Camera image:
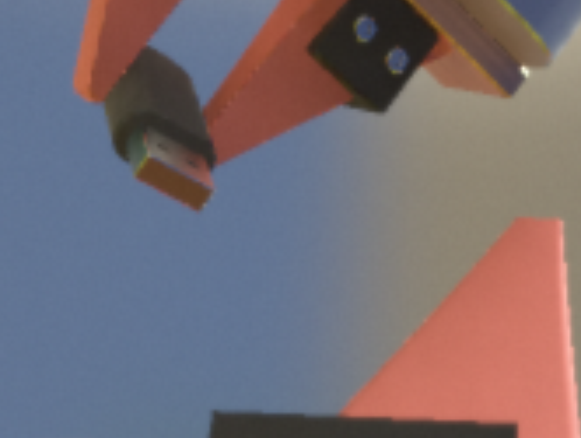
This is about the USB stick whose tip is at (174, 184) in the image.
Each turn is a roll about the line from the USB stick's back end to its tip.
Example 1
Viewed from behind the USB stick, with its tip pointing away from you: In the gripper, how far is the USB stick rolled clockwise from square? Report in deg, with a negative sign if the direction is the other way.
11.7
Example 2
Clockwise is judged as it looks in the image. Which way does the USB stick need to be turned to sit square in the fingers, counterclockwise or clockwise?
Clockwise
